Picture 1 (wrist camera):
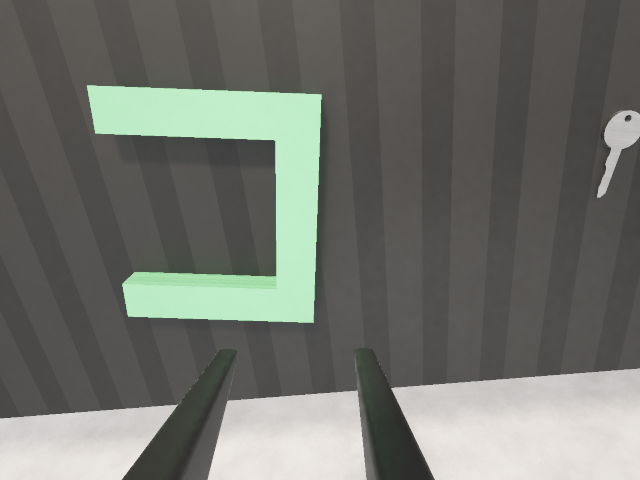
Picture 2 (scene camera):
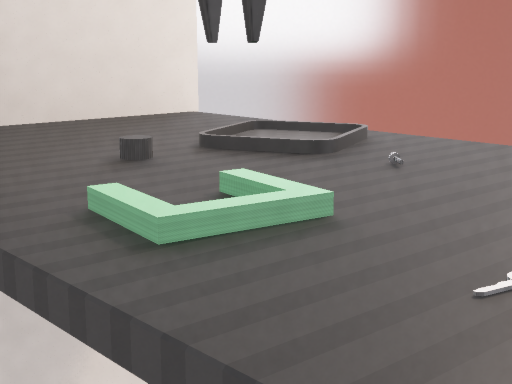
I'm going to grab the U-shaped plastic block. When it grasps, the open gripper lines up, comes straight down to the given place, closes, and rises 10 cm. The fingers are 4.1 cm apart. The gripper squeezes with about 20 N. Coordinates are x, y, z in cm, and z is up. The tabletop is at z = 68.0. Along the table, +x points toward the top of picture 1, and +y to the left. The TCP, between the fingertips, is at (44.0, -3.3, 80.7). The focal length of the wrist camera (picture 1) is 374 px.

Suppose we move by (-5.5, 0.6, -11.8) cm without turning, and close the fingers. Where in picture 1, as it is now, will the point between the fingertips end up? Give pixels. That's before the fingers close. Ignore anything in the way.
(300, 308)

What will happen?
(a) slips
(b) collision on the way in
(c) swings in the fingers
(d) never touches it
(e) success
b
